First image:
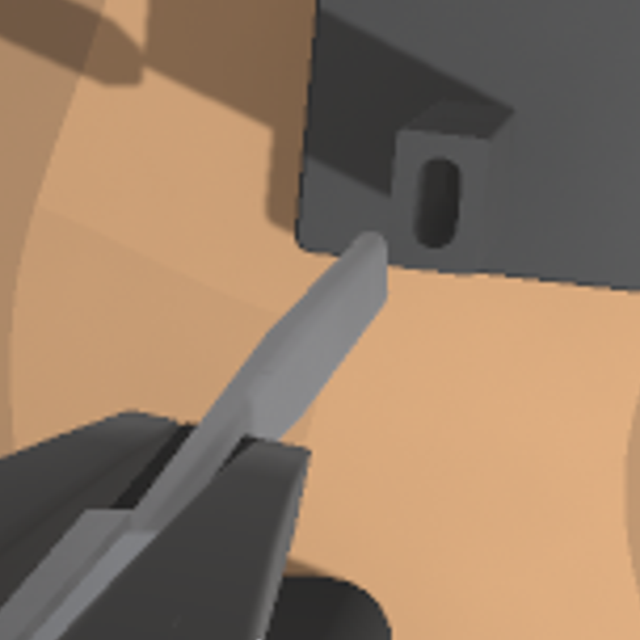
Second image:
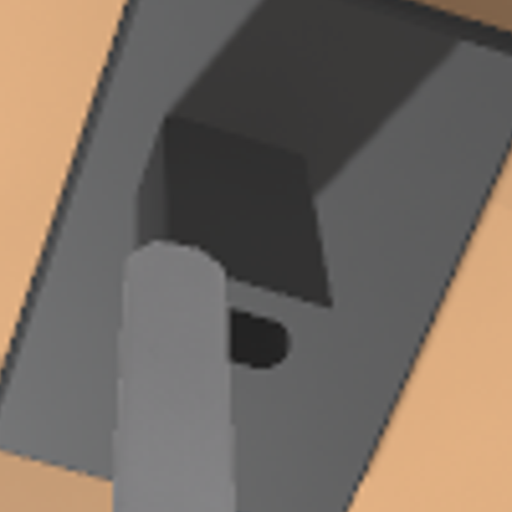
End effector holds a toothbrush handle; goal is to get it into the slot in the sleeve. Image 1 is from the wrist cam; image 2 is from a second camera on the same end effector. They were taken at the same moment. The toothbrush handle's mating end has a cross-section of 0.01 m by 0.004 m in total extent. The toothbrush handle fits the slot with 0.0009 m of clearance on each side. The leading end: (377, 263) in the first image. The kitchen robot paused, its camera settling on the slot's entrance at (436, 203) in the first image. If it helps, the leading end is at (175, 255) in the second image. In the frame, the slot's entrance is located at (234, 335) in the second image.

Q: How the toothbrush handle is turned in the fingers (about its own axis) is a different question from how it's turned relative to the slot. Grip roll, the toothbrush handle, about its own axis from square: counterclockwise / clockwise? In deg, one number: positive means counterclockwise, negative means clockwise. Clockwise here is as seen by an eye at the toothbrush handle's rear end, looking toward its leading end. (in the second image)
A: +14
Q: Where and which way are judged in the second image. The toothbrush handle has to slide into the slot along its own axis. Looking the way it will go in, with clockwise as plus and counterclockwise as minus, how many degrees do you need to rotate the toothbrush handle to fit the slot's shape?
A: +8°
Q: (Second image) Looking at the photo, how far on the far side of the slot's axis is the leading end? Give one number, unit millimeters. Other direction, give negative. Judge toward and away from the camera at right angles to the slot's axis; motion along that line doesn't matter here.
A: -10
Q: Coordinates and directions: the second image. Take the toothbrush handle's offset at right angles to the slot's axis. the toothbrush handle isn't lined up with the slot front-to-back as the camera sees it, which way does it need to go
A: back, away from the camera
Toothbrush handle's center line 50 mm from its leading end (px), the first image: (292, 365)
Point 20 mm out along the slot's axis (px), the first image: (414, 229)
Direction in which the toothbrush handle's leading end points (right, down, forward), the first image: [0.04, -0.15, 0.99]
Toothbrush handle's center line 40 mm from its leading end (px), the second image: (174, 455)
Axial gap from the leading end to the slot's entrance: 0 mm
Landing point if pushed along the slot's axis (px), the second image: (175, 254)
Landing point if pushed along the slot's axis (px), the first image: (377, 263)
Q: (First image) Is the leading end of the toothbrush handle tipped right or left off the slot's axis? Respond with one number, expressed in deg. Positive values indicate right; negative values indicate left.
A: +1
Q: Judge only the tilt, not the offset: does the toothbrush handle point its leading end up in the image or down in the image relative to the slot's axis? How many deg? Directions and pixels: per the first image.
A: Up, 1°
